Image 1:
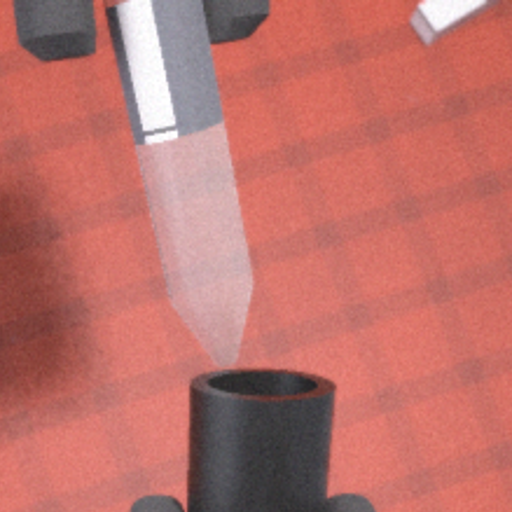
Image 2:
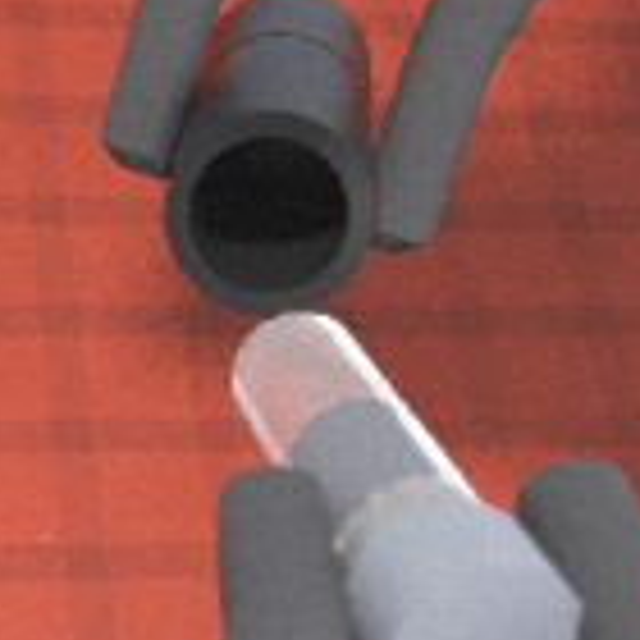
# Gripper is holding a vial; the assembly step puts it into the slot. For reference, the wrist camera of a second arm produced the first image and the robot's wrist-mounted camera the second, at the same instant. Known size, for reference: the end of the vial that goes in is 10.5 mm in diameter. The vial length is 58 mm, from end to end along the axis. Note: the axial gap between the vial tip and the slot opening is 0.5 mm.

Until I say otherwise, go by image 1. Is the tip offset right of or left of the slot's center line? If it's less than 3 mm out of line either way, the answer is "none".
Left

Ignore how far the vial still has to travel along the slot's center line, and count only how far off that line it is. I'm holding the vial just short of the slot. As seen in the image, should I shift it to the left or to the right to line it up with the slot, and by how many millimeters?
To the right, 4.6 mm

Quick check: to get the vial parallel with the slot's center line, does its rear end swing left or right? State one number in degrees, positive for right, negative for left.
13

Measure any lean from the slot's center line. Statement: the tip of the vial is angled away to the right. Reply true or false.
true

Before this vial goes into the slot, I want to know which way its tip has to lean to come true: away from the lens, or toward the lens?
Toward the lens

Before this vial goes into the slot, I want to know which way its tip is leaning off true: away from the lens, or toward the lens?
Away from the lens

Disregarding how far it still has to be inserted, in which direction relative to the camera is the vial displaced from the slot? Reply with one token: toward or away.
away
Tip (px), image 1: [226, 363]
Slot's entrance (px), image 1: [262, 383]
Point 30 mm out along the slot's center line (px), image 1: [277, 108]
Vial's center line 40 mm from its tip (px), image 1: [156, 20]
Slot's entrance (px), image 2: [268, 216]
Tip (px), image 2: [270, 335]
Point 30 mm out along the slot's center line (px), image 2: [251, 348]
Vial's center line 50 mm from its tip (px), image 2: [449, 603]
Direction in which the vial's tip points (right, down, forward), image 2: [-0.18, -0.47, 0.87]
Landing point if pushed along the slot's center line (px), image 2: [270, 333]
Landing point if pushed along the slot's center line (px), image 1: [226, 366]

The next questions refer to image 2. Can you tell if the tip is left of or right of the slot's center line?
Right

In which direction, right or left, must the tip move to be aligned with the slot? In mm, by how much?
Left, 1.3 mm

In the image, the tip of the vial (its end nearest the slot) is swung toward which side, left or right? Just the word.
left
